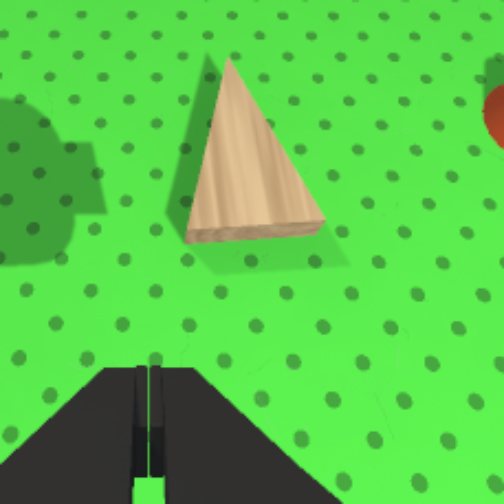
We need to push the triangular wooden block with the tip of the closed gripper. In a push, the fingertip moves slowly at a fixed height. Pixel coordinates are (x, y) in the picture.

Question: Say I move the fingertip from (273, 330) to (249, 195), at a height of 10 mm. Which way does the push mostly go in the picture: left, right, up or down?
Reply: up

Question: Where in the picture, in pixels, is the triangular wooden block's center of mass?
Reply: (242, 171)

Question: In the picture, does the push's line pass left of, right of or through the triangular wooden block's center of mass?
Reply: Through it

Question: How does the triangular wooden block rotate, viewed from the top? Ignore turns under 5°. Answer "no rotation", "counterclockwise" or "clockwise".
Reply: no rotation
